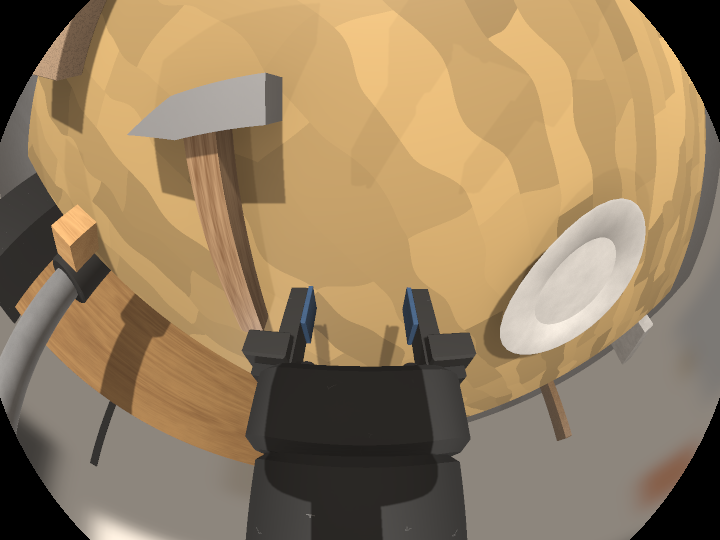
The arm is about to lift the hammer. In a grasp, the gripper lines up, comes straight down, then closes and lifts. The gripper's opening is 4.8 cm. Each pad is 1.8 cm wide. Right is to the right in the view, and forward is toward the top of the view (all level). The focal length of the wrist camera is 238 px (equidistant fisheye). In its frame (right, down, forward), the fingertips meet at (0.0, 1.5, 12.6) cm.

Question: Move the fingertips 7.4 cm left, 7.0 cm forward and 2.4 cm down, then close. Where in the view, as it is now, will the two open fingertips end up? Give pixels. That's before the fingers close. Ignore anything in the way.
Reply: (186, 172) and (257, 159)

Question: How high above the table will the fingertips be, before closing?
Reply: 1.1 cm

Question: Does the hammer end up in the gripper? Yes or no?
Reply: Yes
